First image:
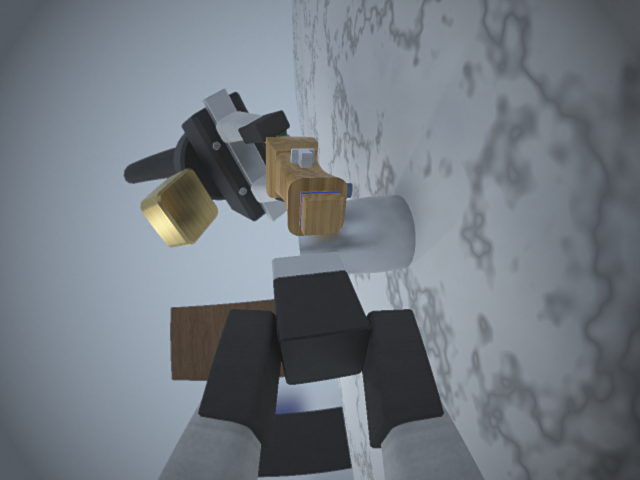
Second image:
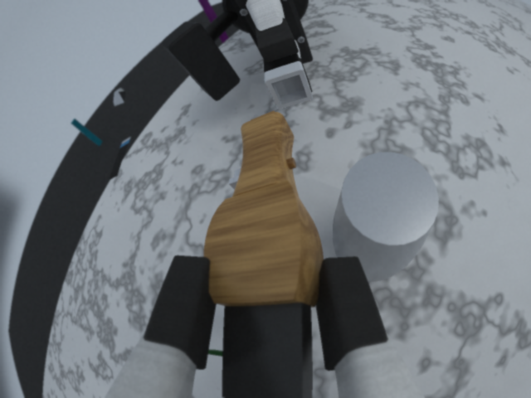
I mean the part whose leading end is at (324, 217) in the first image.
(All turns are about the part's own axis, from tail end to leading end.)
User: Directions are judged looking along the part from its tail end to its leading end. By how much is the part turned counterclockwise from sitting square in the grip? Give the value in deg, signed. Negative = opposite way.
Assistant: 26.4
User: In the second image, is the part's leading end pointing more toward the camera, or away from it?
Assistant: Away
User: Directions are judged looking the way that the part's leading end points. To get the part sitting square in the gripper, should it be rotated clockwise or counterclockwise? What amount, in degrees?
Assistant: 26.4° clockwise
